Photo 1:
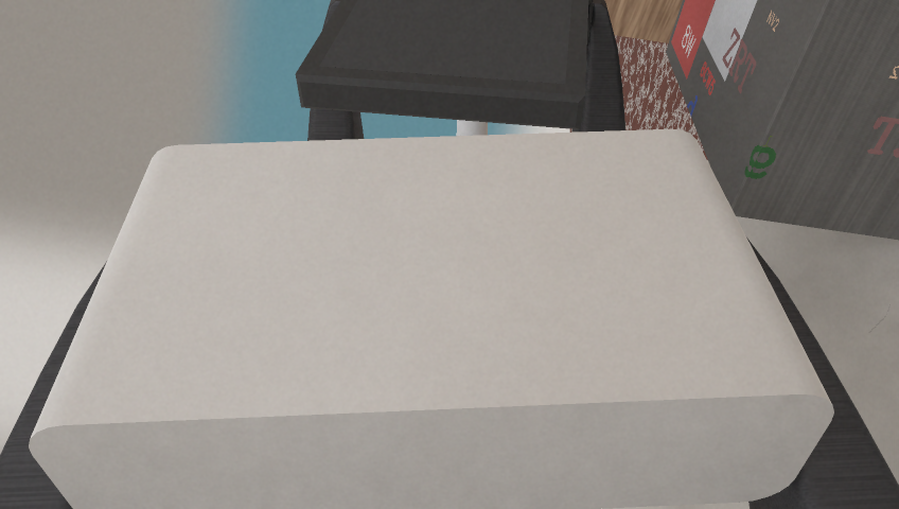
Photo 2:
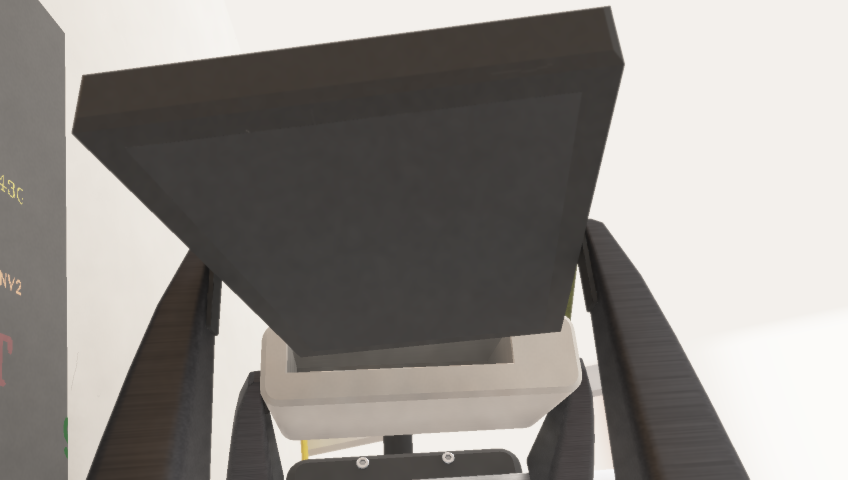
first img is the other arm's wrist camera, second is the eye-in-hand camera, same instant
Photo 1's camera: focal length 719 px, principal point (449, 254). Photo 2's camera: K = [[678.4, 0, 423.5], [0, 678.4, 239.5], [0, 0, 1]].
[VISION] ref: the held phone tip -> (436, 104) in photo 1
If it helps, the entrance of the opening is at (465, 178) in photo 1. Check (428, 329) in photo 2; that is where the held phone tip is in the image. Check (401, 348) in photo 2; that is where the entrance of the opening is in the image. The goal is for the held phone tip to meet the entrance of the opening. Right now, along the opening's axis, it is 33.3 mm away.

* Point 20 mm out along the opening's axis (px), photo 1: (458, 115)
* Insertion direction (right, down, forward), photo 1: [0.04, 0.69, -0.73]
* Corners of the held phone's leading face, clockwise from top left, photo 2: (306, 329), (550, 304), (554, 328), (306, 353)
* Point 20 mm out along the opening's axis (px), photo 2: (405, 325)
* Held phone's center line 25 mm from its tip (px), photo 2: (415, 292)
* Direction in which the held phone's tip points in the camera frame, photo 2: [0.11, 0.42, 0.90]
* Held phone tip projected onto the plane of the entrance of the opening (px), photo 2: (416, 367)
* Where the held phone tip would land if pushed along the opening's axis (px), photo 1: (441, 204)
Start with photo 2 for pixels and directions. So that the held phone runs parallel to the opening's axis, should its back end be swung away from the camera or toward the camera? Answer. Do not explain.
Away
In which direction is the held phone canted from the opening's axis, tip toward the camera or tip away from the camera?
Away
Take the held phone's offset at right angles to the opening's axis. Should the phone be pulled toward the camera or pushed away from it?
pushed
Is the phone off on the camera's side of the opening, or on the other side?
the camera's side
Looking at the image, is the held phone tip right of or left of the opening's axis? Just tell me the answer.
Right
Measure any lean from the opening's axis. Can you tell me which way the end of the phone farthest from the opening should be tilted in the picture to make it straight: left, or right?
Right
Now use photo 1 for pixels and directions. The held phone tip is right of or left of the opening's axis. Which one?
Left
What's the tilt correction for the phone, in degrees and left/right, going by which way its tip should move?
11.5° right
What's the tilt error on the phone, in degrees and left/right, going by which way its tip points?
11.5° left
